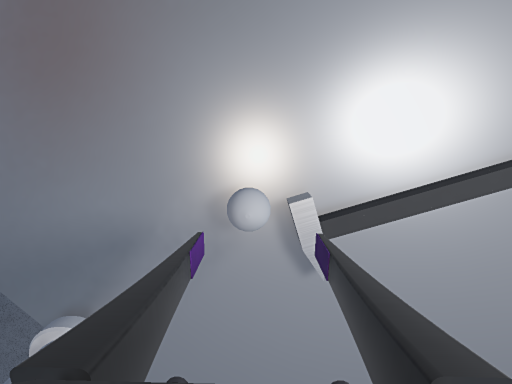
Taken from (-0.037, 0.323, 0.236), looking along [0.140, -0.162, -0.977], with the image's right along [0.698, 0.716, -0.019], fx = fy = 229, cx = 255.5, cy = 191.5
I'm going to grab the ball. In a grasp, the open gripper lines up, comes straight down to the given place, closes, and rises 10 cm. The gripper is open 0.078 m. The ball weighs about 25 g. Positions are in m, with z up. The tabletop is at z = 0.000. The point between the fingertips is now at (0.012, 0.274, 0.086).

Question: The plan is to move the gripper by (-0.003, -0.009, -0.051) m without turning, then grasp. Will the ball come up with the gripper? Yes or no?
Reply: No

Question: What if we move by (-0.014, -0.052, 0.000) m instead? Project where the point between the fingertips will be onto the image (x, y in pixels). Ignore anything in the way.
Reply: (195, 276)

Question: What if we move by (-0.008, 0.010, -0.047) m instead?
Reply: (261, 208)
